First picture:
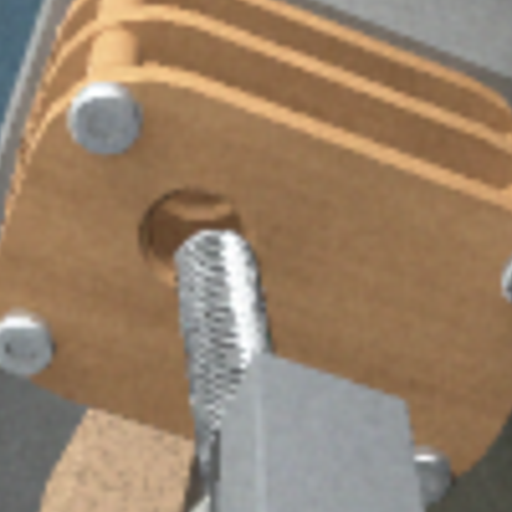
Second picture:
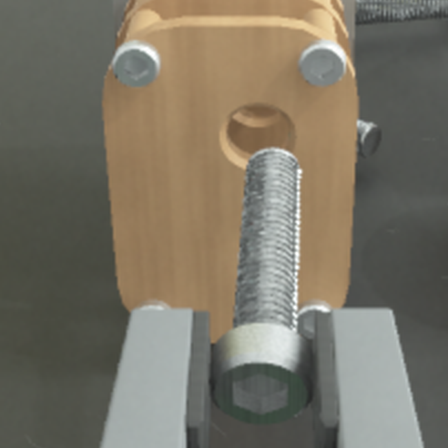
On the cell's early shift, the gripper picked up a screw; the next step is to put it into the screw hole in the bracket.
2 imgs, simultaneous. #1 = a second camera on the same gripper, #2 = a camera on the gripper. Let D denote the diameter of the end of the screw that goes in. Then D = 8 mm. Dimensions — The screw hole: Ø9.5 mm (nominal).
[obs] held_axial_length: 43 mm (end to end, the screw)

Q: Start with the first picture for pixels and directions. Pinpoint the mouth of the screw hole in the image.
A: (195, 240)

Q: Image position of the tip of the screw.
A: (215, 262)

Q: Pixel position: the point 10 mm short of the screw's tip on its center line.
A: (225, 325)

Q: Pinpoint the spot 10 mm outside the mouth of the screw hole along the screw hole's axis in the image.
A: (192, 292)

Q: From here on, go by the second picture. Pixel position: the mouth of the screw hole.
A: (258, 137)

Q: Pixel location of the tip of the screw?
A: (273, 168)

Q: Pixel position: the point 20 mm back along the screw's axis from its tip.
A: (268, 260)

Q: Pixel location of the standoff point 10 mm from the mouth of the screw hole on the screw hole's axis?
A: (258, 170)

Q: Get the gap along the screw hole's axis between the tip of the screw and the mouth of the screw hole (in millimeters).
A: 7.0 mm

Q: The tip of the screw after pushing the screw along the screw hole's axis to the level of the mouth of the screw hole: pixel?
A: (272, 145)

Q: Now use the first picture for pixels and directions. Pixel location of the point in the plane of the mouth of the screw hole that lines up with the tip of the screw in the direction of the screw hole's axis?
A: (216, 226)

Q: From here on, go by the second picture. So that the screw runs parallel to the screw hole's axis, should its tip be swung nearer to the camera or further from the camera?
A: Further

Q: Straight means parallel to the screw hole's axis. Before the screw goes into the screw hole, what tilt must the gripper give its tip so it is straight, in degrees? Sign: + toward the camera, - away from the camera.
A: -8°

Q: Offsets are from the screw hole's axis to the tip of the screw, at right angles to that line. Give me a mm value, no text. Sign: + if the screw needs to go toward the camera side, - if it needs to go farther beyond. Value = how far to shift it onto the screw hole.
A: 1.4

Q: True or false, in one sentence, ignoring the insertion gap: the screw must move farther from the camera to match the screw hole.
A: False, it must not move farther from the camera.

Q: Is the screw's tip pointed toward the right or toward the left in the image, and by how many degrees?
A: Toward the right, 2°

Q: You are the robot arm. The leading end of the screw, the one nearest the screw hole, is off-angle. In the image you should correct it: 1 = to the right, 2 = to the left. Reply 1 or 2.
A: 2

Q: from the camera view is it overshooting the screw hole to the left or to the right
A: to the right

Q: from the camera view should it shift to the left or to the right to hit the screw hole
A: to the left

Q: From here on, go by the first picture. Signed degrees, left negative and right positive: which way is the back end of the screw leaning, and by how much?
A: +6°

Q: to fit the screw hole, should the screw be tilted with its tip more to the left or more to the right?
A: right
